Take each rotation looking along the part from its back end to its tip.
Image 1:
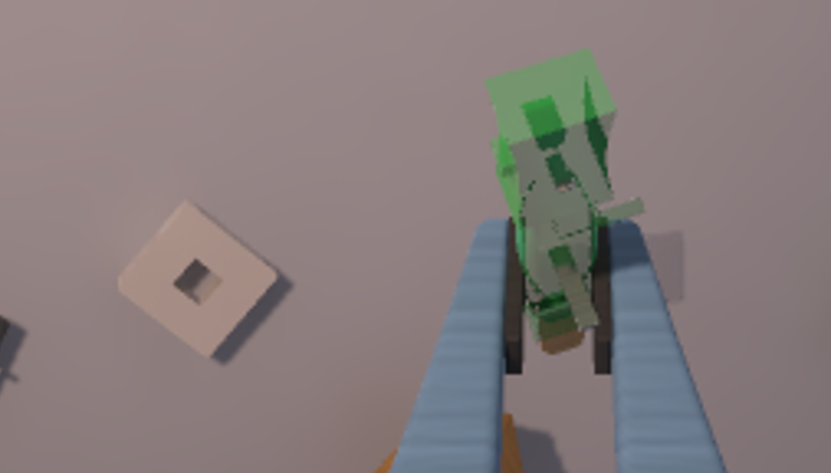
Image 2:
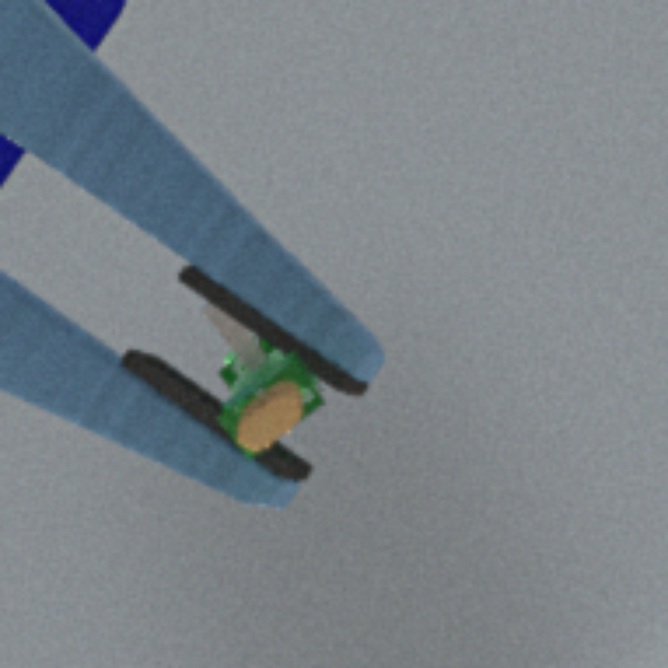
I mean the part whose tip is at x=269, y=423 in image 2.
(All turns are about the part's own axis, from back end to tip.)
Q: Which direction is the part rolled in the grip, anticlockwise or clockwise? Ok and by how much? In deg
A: Anticlockwise, 20 degrees
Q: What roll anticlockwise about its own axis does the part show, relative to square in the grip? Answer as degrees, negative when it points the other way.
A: 20
